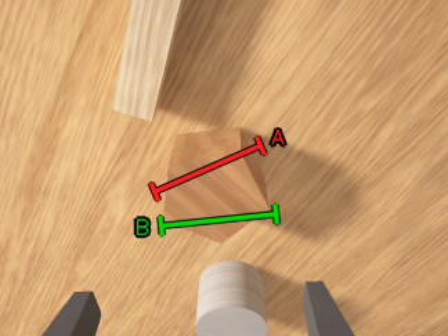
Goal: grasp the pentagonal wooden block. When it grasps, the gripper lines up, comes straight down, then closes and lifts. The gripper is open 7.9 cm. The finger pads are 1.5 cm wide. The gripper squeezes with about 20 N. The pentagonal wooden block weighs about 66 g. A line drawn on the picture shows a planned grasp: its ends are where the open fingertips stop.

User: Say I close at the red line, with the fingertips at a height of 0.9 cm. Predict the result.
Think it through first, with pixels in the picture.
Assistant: Open fingertips: (154, 191) and (260, 145)
Way in: clear.
The fingers overlap it by 2.9 cm from their tips.
Width at the pads: 6.2 cm
Once gripped, the pads press on it head-on.
Weight: about 66 g
Center of mass: (213, 183), 0.7 cm horizontally from the middle of where it's gripped
The pads can hold that.
Answer: It's held firmly, and lifts cleanly.
